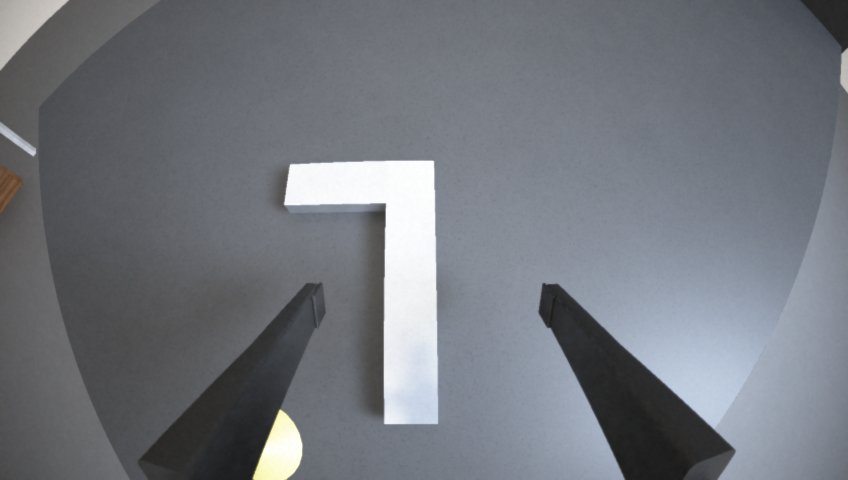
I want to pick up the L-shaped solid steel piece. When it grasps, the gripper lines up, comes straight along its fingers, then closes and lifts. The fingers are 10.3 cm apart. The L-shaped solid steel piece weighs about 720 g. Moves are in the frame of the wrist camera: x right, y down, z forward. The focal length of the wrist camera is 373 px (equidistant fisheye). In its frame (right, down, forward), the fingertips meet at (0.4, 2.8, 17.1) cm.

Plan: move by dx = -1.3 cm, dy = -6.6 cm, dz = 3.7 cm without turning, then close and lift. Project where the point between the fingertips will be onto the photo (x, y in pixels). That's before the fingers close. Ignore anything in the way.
(409, 172)

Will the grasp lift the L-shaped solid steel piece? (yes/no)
no
